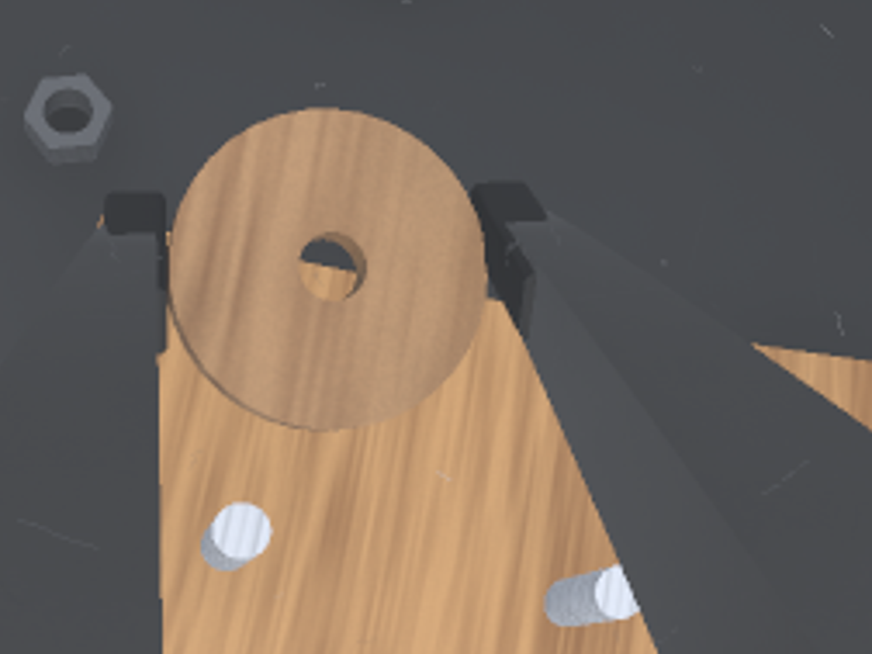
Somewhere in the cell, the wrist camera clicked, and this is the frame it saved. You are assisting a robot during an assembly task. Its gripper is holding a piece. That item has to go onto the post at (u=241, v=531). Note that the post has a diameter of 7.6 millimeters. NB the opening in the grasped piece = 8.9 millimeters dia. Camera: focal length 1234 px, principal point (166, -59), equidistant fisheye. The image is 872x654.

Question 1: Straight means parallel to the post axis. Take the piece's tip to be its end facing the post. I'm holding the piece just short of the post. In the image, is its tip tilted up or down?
Up
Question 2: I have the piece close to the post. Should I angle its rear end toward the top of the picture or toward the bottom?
Top
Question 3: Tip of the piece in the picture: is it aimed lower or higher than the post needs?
higher
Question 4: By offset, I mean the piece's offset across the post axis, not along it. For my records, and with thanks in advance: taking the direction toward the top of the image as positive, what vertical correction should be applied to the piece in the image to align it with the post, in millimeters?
-32.7 mm
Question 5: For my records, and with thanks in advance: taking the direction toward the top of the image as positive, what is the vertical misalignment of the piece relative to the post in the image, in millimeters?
+32.7 mm
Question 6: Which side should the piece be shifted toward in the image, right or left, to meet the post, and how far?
Left, 10.3 mm
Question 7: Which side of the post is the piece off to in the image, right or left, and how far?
Right, 10.3 mm
